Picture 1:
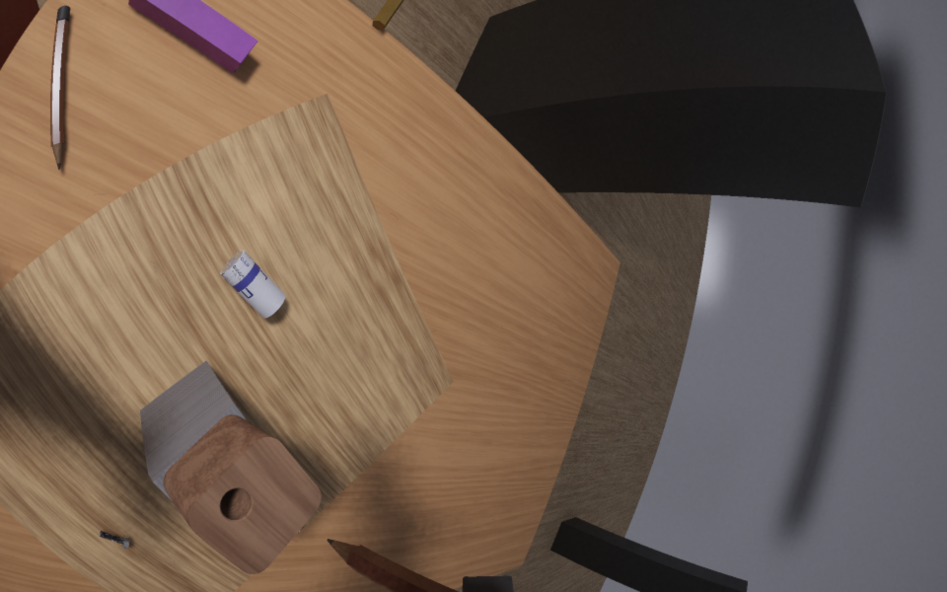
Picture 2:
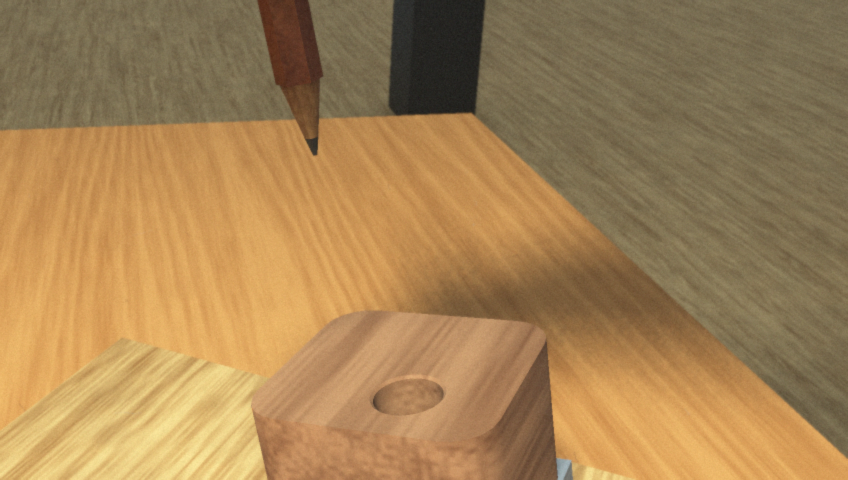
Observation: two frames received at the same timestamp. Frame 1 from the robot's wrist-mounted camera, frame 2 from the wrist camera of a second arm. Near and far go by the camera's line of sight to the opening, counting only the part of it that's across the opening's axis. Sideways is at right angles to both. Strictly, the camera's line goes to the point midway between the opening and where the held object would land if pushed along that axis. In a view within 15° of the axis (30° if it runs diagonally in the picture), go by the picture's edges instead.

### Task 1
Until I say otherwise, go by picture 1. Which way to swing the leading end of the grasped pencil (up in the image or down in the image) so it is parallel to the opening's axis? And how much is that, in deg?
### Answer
Up, 1.2°
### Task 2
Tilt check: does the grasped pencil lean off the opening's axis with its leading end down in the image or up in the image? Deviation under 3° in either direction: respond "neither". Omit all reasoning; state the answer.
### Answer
neither
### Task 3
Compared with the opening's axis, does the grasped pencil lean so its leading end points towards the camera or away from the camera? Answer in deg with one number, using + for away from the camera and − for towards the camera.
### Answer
1.9
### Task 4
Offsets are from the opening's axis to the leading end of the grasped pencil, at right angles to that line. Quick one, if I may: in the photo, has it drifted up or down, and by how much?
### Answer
Up, 14.3 mm
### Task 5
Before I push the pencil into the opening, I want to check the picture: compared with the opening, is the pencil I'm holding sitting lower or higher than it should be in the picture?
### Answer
higher
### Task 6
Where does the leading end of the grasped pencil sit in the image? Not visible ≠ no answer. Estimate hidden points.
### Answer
x=327, y=539
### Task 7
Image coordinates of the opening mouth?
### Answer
x=236, y=505
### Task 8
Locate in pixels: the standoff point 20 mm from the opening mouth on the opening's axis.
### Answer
x=255, y=522
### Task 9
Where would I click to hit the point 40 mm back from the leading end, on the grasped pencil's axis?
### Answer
x=402, y=581
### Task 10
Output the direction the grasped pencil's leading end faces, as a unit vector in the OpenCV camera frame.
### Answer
[-0.83, 0.01, 0.55]
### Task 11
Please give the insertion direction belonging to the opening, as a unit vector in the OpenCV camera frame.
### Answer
[-0.84, -0.03, 0.55]
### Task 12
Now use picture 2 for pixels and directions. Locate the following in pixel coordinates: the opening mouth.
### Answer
x=407, y=394
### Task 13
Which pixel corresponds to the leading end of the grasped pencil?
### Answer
x=315, y=154
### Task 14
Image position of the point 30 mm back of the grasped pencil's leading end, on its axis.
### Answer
x=288, y=25
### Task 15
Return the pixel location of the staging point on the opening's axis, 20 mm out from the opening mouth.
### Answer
x=397, y=323
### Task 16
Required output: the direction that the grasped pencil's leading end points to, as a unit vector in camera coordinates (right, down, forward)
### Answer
[0.16, 0.91, 0.38]
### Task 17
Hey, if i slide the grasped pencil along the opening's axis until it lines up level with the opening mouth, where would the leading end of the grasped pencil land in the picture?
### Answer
x=355, y=390
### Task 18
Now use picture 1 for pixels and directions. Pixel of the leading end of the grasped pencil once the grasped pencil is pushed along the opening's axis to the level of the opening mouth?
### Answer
x=253, y=484
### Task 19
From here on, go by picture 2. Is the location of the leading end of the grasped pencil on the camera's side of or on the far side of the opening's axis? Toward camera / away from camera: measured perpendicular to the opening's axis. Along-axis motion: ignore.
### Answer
Far side
